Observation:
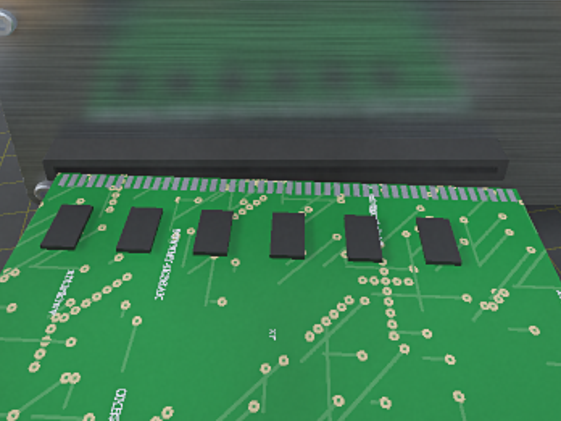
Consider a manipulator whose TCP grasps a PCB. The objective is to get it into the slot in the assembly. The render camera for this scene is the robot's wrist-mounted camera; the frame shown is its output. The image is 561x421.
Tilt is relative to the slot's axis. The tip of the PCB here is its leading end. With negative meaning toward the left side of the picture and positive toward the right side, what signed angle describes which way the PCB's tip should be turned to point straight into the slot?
-2.9°

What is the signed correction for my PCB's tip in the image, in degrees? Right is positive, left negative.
-2.9°

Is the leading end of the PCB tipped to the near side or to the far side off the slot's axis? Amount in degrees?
1.8° to the far side

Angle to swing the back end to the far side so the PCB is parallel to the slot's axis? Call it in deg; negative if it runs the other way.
1.8

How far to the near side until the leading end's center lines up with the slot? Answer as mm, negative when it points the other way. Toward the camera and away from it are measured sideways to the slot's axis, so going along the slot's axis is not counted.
-0.2

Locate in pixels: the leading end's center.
(283, 183)

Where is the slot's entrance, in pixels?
(276, 170)

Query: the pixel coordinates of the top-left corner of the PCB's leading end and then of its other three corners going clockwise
(70, 172), (503, 187), (502, 193), (71, 178)

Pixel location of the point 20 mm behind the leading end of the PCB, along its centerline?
(280, 261)

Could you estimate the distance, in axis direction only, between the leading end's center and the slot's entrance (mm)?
4.0

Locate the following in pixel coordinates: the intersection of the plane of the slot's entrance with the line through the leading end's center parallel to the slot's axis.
(283, 169)

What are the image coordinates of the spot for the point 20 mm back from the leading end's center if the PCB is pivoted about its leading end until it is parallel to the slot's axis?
(285, 263)
